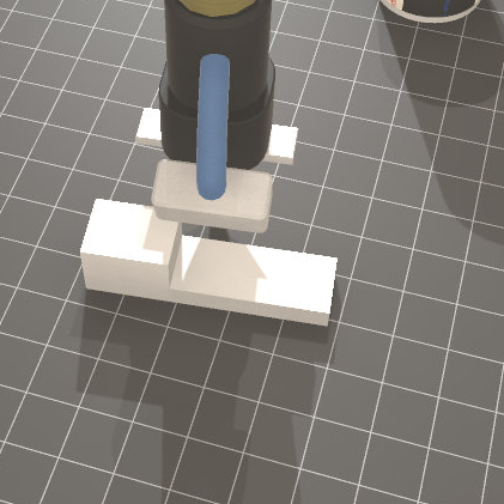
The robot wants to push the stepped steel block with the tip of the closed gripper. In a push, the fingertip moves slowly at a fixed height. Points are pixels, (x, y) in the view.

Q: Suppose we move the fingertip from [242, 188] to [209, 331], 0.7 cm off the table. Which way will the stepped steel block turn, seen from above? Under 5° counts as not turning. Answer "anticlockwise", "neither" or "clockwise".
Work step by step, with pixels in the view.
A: In the view, it goes mostly down.
The center of mass is at [181, 262]. Projected to the push's height, it's at [181, 268].
The push's line passes right of the center of mass.
Pushing down, right of the center of mass, turns it clockwise.
Answer: clockwise
